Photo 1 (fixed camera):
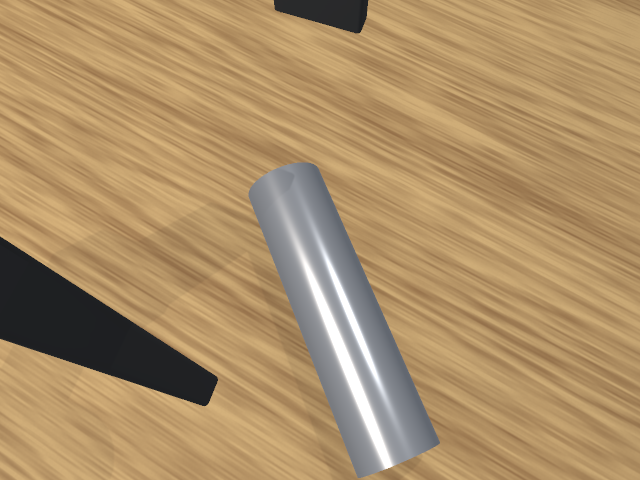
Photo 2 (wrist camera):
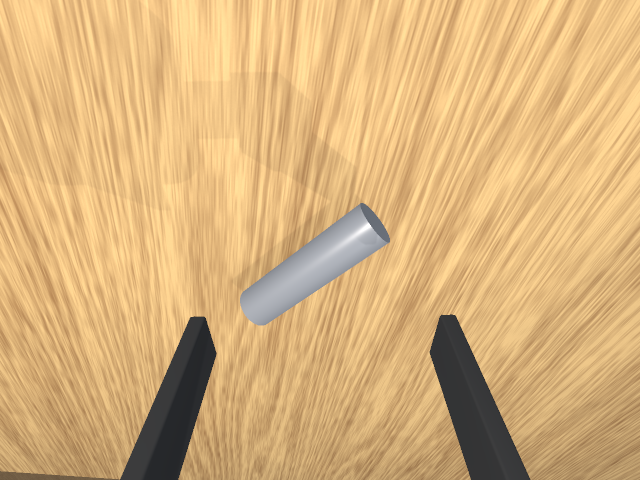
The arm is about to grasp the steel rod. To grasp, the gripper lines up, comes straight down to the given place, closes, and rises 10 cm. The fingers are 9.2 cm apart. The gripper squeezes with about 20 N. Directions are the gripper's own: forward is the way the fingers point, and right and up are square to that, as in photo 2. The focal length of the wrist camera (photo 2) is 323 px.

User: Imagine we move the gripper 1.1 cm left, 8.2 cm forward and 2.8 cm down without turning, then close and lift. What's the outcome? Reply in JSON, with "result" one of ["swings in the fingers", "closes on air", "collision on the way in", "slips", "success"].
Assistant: {"result": "success"}

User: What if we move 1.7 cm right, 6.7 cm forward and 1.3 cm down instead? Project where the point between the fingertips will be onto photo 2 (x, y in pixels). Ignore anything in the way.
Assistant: (350, 258)

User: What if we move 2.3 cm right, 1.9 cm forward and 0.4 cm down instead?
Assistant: (370, 305)
